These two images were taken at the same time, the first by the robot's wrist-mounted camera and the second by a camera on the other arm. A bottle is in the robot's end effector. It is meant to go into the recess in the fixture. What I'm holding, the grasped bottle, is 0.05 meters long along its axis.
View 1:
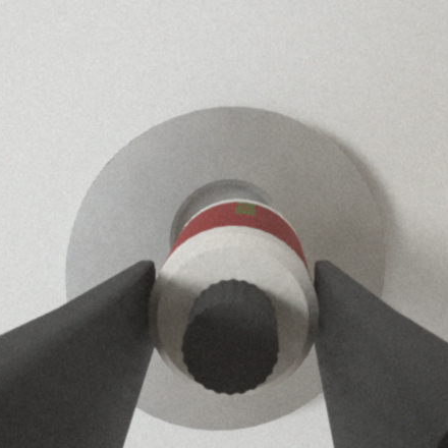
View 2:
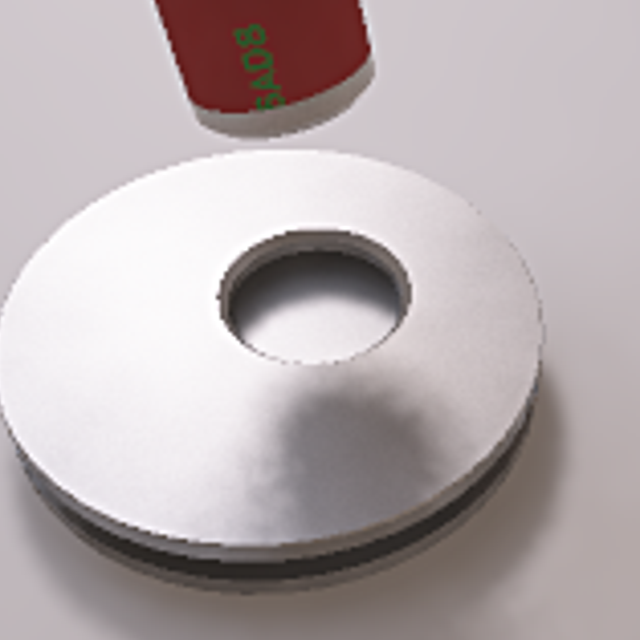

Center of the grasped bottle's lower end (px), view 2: [287, 99]
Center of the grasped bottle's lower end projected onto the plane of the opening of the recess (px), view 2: [303, 271]
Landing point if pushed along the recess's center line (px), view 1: [209, 237]
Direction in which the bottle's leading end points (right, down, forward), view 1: [0.00, -0.15, 0.99]
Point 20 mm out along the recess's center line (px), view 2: [308, 211]
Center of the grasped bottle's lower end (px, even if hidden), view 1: [238, 260]
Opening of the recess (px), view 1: [229, 238]

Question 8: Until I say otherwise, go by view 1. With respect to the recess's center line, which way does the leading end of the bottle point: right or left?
Right

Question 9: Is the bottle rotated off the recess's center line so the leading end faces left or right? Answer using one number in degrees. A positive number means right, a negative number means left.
15
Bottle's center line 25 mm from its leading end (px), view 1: [235, 295]
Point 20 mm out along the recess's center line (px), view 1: [245, 249]
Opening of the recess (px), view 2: [314, 292]

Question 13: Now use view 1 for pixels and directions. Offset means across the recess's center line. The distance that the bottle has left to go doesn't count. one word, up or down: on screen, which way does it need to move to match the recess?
down

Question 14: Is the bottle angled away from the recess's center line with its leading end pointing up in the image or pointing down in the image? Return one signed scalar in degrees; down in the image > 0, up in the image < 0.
-5

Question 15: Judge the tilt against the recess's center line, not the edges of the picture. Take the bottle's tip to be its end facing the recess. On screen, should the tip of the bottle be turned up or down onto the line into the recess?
down

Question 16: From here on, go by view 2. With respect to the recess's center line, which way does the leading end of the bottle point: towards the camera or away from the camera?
Towards

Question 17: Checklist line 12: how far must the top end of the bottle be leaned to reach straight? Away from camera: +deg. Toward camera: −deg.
-12°
